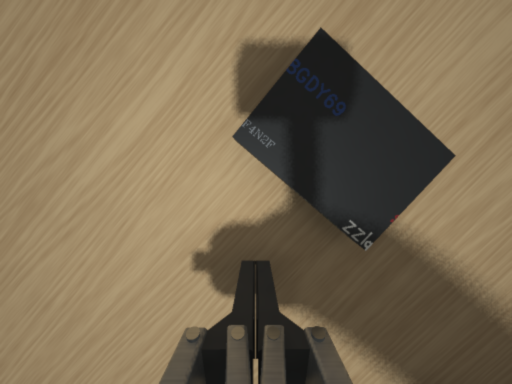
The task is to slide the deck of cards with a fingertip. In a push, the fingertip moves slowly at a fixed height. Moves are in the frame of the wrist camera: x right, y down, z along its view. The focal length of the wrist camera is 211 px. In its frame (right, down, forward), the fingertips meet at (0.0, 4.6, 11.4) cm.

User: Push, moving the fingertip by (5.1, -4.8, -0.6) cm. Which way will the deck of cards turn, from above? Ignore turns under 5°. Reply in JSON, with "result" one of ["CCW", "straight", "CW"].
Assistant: {"result": "CCW"}
